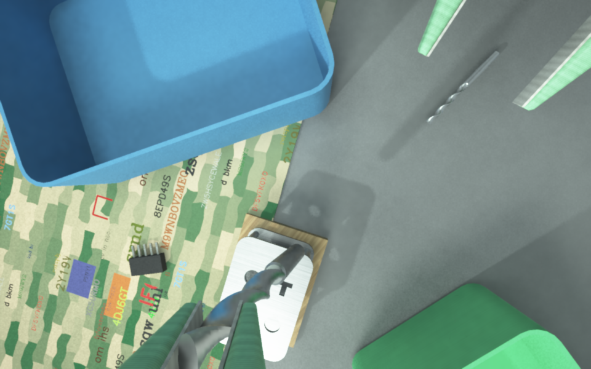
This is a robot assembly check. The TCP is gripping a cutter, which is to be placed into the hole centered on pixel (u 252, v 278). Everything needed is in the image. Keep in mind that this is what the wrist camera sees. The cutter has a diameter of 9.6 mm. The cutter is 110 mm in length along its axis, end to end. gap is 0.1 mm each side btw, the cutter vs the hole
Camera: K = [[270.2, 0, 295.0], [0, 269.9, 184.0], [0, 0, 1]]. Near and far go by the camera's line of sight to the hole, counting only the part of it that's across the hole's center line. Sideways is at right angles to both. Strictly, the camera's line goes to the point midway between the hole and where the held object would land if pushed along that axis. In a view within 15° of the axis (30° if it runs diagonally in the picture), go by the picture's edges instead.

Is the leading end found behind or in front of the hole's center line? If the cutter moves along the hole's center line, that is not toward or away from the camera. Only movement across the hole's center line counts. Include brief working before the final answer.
Leading end at [297, 251], hole at [252, 278]
Gap along the axis ≈ 11.7 mm
Pushed straight in, it lands at [298, 246]
Its miss has a component of 49.4 px toward the viewer
Scale that way ≈ 1.52 px/mm
Offset = 49.4 / 1.52 = 32.5 mm
=> In front
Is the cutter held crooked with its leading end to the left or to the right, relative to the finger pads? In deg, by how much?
Right, 12 degrees
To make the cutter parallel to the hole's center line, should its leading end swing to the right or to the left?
Left
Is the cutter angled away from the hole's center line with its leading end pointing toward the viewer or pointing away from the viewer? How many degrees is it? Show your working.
If it were straight, the cutter would be seen about 17° from end-on
It's seen about 15° from end-on
Its back end leans 17 - 15 = 2° toward the viewer, so its leading end points away from the viewer
=> Away, 2 degrees
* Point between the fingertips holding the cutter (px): [221, 316]
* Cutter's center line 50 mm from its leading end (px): [273, 274]
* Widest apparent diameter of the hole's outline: 15 px
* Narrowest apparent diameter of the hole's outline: 14 px
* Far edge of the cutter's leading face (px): [294, 257]
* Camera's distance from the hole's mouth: 18.8 cm
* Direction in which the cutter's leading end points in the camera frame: [0.20, 0.06, 0.98]
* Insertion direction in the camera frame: [0.09, -0.05, 0.99]
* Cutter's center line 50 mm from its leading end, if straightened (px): [286, 287]
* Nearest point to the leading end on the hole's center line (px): [247, 285]
